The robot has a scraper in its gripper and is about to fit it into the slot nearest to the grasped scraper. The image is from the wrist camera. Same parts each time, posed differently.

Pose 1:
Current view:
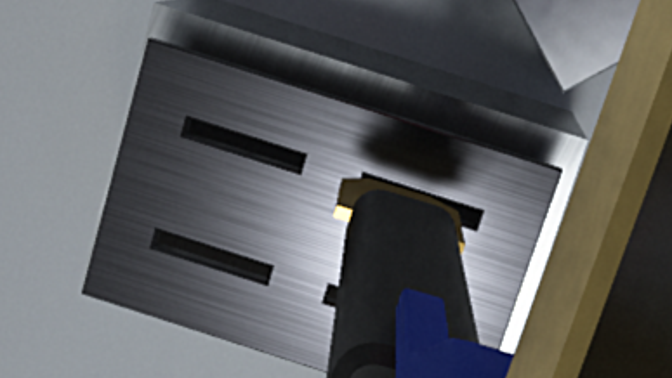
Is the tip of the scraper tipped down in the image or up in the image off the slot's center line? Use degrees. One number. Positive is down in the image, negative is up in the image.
-2

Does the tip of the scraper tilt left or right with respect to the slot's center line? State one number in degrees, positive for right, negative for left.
-5

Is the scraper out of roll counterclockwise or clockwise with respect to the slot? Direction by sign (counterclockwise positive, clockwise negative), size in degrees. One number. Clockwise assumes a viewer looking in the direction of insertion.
0

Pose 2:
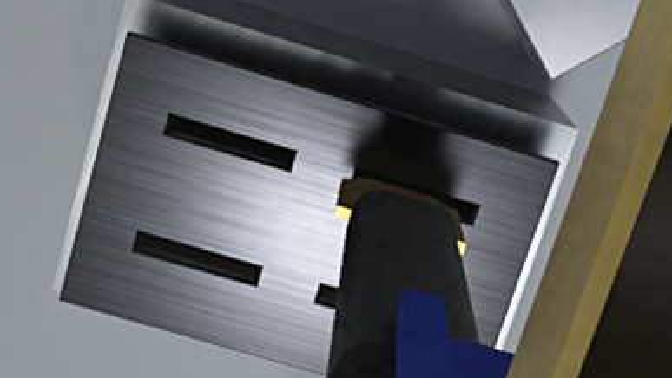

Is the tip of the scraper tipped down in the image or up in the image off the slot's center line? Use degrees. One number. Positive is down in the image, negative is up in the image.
0

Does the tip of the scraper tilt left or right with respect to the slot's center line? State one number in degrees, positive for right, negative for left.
0

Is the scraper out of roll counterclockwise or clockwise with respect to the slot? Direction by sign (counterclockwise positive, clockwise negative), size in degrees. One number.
0

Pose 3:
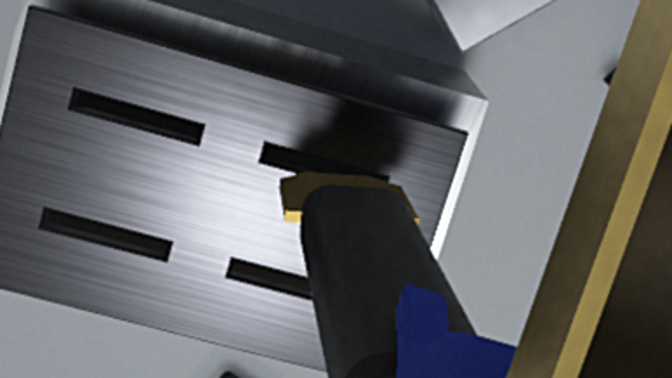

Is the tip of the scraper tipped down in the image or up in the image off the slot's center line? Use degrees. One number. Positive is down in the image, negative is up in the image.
-1

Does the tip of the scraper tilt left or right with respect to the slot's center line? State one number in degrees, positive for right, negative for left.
-5

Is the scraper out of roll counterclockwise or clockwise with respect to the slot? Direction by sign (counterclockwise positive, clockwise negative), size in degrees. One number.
11

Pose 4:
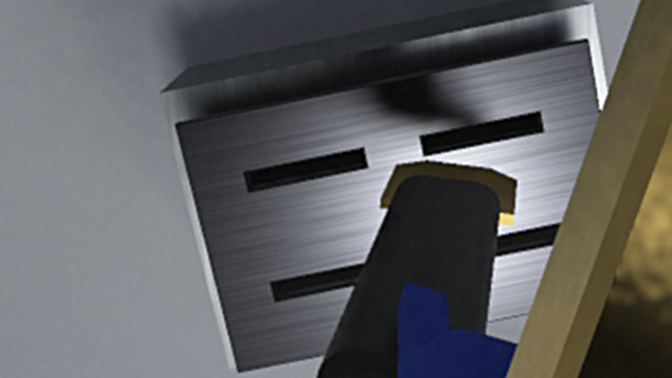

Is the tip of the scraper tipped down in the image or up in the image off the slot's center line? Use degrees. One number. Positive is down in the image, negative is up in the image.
-3

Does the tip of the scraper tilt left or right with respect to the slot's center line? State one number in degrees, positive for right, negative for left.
9

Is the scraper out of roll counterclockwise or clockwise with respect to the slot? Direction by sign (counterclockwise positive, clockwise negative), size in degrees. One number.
-17

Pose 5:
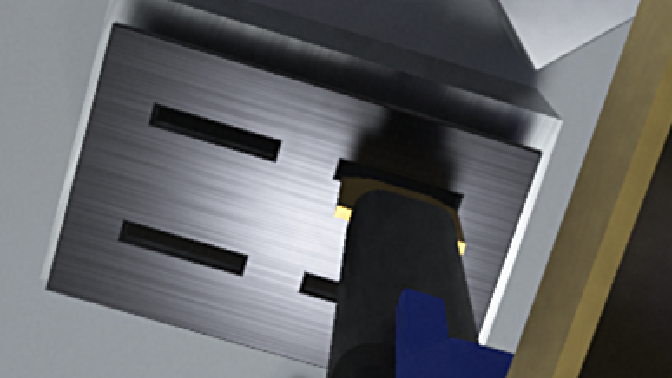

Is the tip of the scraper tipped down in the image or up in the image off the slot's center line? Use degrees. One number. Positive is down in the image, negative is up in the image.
0

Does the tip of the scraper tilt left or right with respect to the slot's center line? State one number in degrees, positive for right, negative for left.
0

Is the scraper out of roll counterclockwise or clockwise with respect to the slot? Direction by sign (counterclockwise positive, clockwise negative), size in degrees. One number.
0

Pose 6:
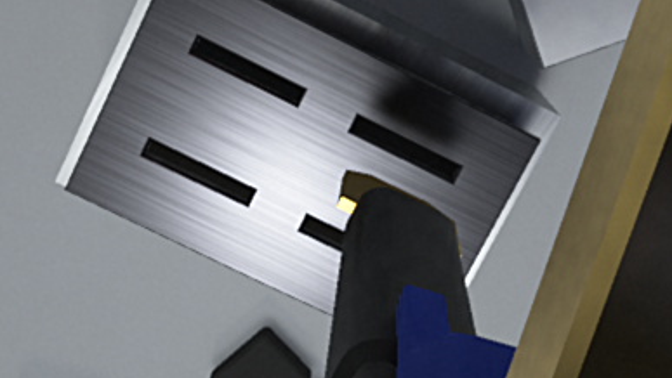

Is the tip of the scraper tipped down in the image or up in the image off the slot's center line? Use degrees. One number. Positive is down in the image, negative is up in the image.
0

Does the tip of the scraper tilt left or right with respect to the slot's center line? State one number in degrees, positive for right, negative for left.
0

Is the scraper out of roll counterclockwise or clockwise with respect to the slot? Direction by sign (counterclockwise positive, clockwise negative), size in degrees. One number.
0

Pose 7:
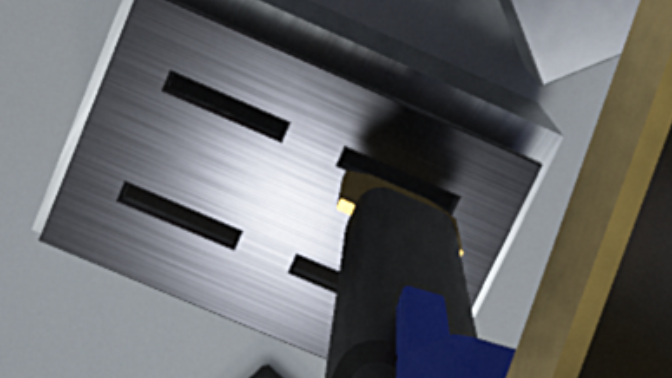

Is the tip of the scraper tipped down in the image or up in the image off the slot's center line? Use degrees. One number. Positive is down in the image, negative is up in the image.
0

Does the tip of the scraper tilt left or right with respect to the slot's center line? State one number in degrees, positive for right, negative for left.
0

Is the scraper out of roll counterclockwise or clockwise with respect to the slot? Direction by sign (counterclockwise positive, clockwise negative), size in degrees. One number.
0
